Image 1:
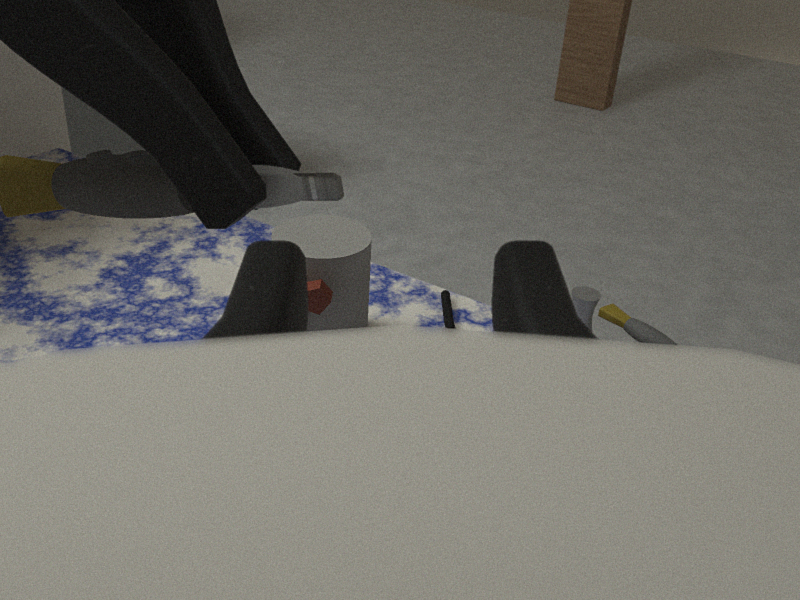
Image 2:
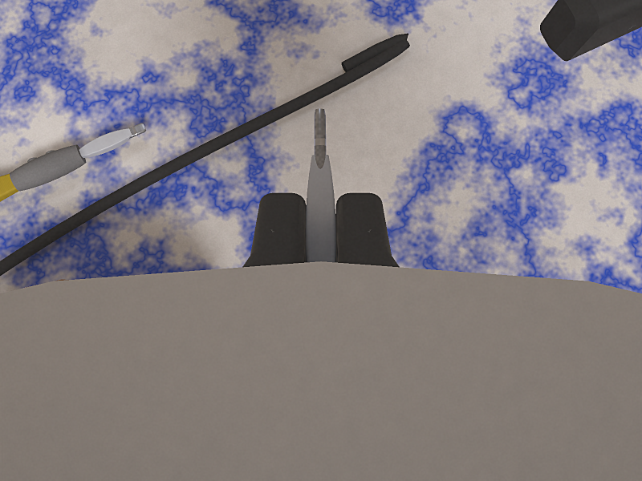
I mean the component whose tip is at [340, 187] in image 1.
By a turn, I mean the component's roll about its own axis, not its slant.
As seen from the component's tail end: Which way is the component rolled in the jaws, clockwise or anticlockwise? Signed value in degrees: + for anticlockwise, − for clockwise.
0

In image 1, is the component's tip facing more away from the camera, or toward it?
Toward

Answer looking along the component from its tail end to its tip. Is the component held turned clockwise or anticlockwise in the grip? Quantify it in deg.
0 degrees
